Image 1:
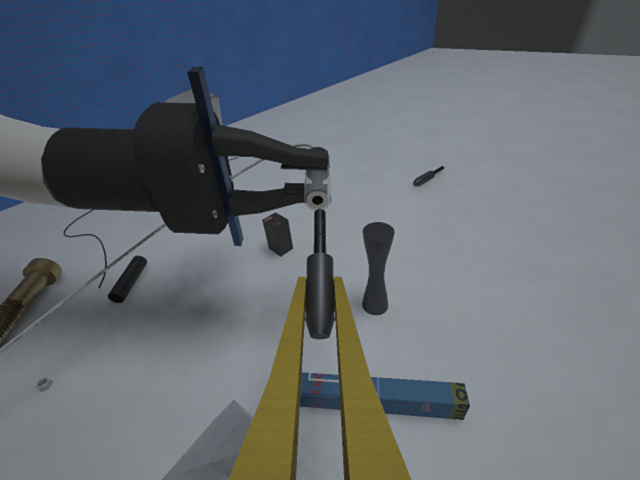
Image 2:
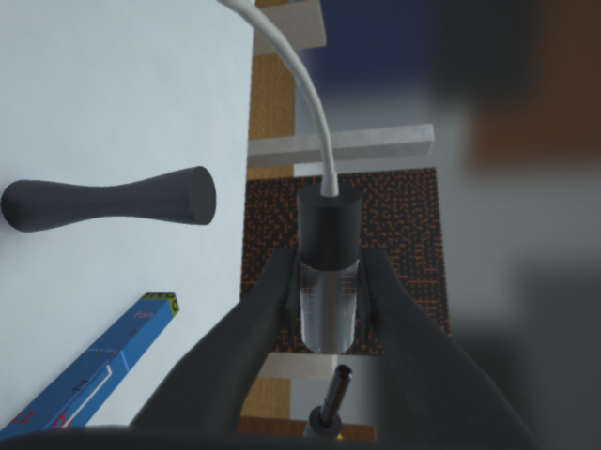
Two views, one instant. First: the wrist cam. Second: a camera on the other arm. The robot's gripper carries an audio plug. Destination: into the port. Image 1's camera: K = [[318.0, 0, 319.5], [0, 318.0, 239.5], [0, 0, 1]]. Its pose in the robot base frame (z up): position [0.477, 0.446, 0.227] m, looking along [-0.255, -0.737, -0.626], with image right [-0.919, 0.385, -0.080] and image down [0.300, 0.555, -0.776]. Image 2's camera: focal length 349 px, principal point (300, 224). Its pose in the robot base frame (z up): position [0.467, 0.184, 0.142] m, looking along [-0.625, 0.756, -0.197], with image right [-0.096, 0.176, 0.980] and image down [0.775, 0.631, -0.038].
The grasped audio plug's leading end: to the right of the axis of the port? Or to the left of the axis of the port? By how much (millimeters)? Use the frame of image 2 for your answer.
right, 6.0 mm
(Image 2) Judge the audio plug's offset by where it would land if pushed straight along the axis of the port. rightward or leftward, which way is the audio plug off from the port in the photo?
rightward
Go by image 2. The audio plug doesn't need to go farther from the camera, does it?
No, it doesn't.
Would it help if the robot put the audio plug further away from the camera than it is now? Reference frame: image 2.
No
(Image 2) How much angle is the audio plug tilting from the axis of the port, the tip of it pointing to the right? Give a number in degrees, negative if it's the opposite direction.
12
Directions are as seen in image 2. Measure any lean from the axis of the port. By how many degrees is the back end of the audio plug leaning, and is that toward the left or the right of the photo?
12°, toward the left.
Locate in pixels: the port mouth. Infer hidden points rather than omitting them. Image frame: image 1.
(317, 200)
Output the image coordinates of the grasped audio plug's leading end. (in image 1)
(319, 211)
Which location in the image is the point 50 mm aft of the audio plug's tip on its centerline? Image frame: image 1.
(319, 297)
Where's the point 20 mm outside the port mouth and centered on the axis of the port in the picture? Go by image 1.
(317, 222)
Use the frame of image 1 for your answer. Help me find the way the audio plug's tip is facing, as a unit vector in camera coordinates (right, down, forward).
[0.00, -0.84, 0.54]
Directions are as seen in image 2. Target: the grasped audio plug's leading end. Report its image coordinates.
(344, 370)
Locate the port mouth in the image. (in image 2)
(327, 335)
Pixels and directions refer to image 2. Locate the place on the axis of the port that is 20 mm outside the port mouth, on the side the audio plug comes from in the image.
(327, 377)
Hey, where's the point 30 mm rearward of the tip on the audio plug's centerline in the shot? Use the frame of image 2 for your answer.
(325, 421)
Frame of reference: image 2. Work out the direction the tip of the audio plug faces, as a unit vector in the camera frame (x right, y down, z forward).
[0.19, -0.86, -0.47]
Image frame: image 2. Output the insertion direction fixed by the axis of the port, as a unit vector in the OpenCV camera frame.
[-0.03, -0.88, -0.47]
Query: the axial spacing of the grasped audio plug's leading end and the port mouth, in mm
17.6 mm
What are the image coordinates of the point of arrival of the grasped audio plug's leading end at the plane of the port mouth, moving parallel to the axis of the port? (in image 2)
(346, 332)
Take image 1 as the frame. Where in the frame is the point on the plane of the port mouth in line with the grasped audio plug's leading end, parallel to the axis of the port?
(319, 191)
